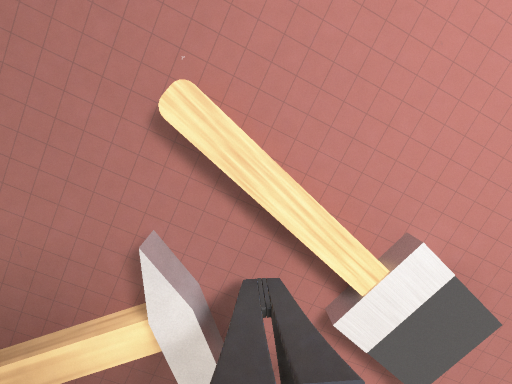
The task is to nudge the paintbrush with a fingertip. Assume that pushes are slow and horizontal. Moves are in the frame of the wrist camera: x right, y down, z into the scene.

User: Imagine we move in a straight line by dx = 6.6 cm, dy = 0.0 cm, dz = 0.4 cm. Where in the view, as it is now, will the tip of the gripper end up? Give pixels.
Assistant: (390, 278)

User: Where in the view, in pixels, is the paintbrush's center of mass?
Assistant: (367, 274)

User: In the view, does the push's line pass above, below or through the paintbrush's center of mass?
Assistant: Through it

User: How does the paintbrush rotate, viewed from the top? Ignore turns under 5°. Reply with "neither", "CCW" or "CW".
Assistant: neither

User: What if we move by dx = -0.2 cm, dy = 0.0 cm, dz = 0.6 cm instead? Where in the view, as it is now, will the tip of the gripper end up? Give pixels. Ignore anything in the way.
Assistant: (257, 278)
